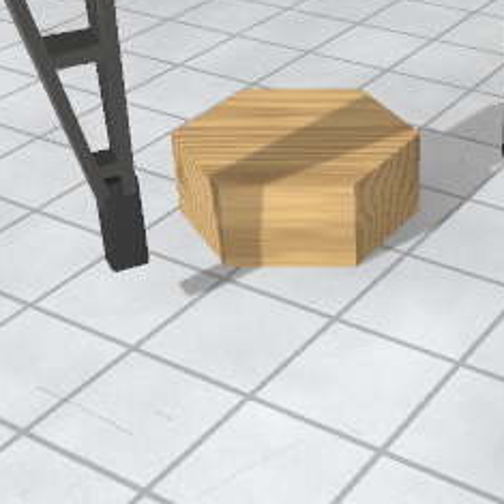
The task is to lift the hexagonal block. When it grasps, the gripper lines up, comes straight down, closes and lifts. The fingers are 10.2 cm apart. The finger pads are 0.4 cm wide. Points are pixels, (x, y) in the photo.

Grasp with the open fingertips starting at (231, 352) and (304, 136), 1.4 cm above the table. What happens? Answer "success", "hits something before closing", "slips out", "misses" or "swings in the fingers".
hits something before closing
